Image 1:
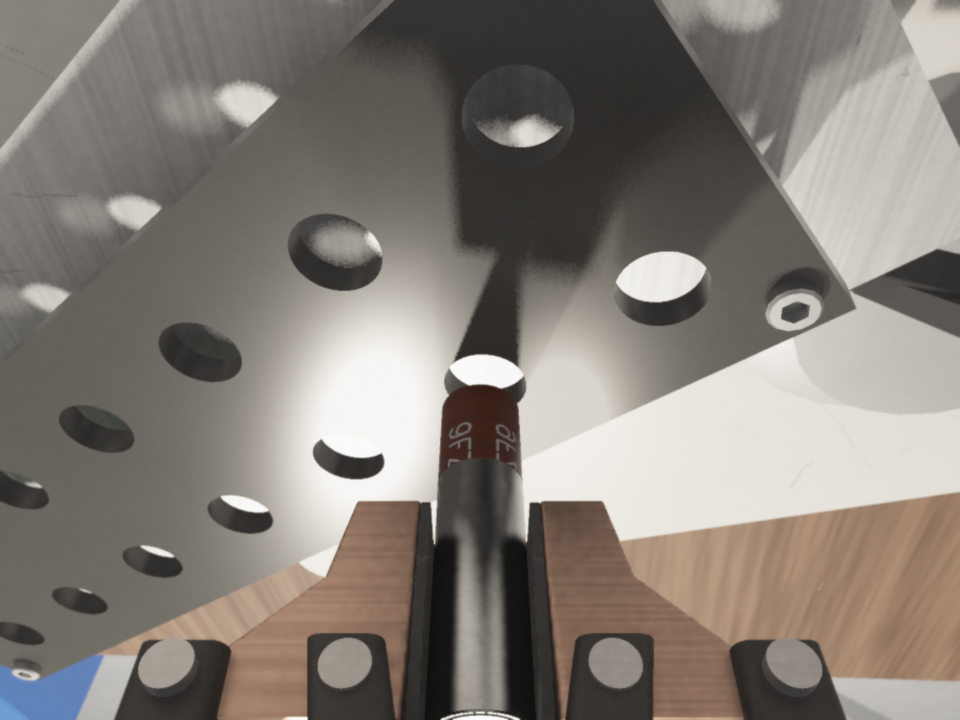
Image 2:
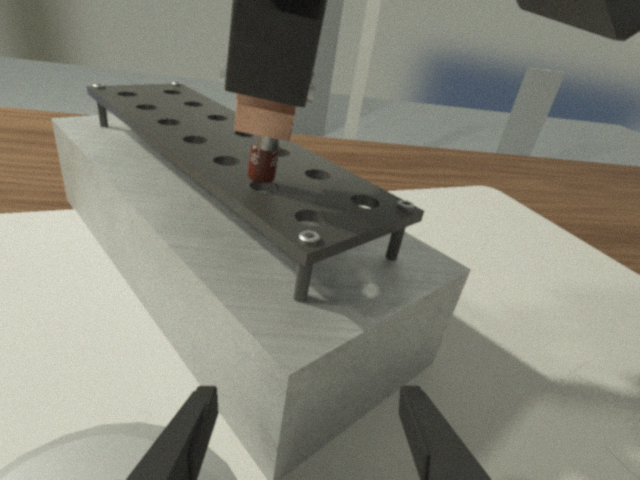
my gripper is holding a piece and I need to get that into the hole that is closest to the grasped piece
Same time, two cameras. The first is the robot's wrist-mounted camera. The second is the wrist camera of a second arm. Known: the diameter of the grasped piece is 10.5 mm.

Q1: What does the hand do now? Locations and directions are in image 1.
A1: Tilt the piece's tail end 4 deg left and 5 deg to the far side, pivoting on its tip. Shift the piece 1.6 mm to the near side. Then slide it straight in.
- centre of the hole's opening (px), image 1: [485, 385]
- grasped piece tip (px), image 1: [480, 410]
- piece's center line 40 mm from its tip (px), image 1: [480, 697]
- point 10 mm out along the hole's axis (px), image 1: [479, 441]
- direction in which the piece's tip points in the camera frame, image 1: [0.00, -0.64, 0.77]
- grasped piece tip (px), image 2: [260, 177]
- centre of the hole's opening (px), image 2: [264, 186]
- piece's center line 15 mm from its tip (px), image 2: [266, 140]
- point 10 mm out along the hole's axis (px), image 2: [266, 161]
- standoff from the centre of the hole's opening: 3.3 mm
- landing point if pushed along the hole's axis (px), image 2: [260, 185]
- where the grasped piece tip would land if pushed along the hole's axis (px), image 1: [482, 392]
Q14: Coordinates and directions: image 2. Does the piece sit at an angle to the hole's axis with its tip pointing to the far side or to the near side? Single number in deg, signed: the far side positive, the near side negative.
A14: 5
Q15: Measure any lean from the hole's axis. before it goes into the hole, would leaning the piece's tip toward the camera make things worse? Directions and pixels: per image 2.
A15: no
